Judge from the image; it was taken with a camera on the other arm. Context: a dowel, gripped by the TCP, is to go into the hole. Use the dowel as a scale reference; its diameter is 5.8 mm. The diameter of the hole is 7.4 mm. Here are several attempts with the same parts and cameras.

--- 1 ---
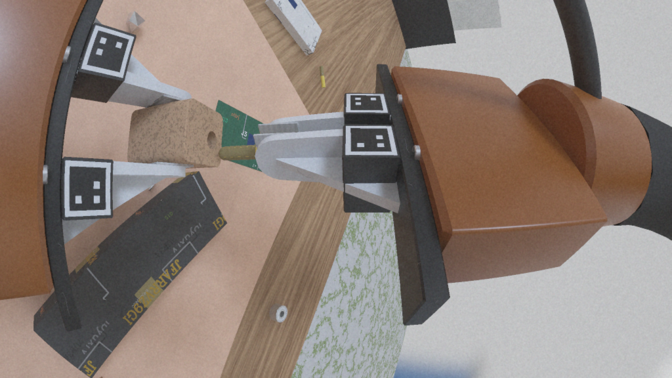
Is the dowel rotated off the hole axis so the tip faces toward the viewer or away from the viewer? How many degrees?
0°
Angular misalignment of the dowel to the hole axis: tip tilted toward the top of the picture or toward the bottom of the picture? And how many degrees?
0°

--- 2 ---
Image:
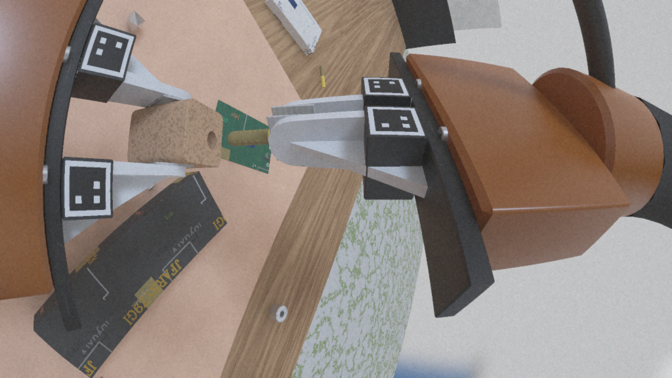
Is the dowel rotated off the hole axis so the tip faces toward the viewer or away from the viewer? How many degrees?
0°
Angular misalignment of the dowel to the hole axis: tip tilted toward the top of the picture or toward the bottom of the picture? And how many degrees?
0°

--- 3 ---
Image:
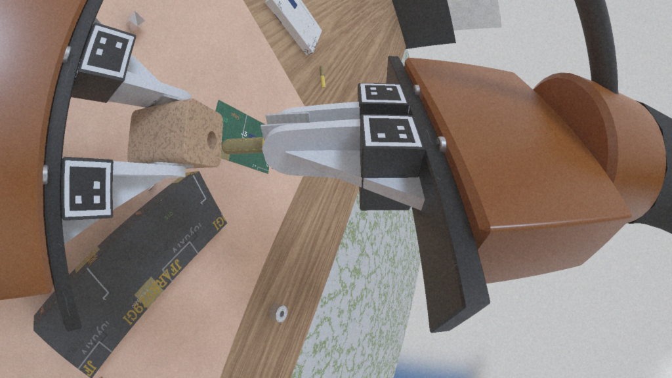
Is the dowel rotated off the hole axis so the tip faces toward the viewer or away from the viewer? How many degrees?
0°
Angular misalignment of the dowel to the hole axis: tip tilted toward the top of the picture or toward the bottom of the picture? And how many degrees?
0°

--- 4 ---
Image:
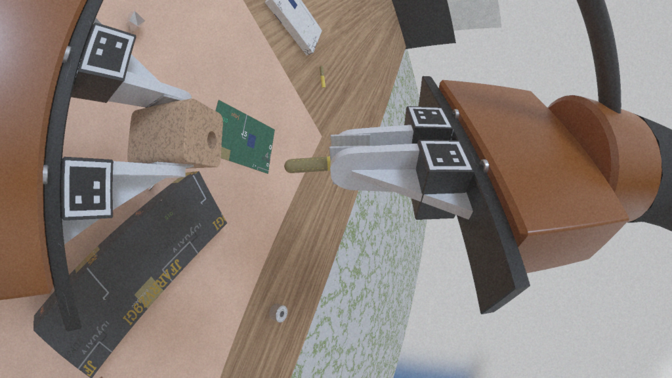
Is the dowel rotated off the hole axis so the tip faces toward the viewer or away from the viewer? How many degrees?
5° toward
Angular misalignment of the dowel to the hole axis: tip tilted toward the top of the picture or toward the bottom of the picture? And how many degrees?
3° down

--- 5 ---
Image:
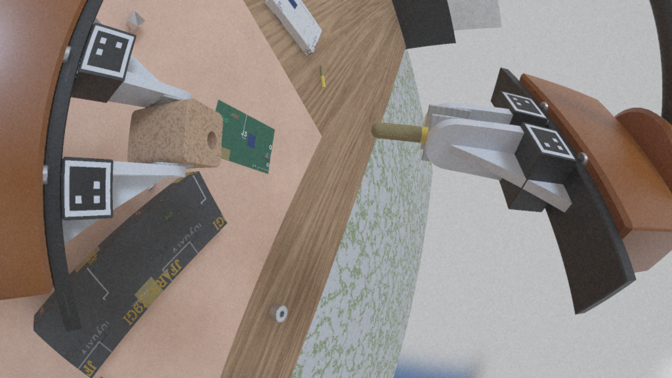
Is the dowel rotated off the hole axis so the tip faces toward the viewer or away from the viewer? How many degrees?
6° away
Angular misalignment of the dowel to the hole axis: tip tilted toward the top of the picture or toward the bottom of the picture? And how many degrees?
4° up

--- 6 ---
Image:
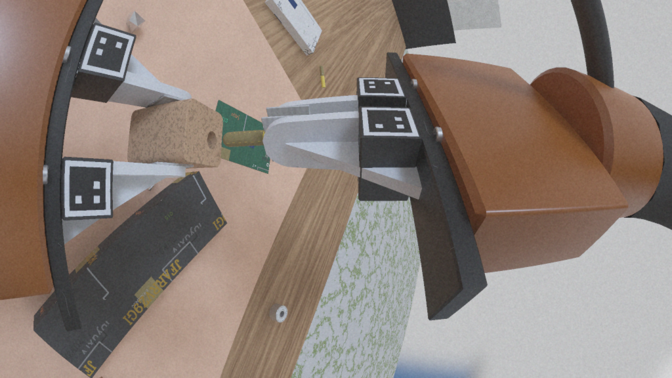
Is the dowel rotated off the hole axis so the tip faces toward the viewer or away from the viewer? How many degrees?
0°
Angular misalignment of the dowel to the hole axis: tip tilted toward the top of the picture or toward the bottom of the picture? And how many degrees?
0°

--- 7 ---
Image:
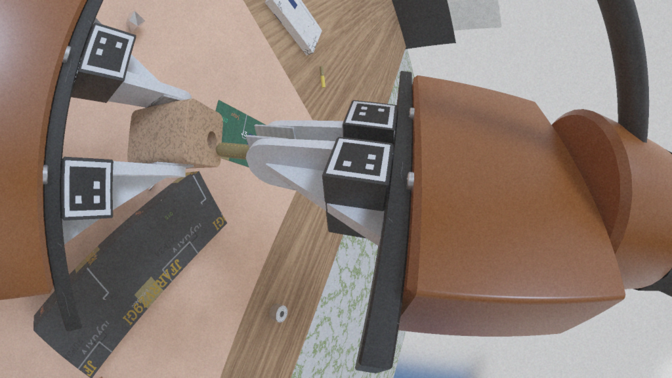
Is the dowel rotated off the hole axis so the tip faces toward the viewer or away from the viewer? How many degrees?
9° away
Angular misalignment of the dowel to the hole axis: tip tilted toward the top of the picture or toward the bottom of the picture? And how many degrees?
7° up
